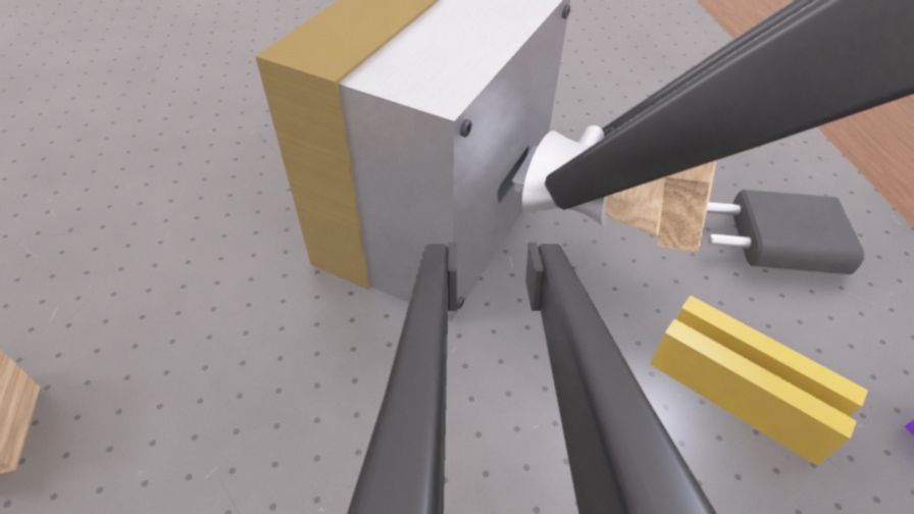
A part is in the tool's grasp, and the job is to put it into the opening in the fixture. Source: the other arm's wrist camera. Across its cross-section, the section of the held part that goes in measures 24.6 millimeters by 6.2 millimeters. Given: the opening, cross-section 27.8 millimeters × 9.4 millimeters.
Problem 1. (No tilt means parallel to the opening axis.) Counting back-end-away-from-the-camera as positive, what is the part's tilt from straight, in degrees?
-5 degrees
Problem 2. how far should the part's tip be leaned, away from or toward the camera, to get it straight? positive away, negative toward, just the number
-5°
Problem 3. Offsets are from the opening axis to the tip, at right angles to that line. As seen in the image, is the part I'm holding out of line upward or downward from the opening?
upward
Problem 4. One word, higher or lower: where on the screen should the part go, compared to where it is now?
lower
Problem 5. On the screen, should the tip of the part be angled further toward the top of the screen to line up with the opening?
Yes
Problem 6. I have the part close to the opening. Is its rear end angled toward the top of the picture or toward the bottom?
Top
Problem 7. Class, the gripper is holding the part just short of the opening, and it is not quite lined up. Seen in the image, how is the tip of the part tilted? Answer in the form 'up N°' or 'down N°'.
down 11°
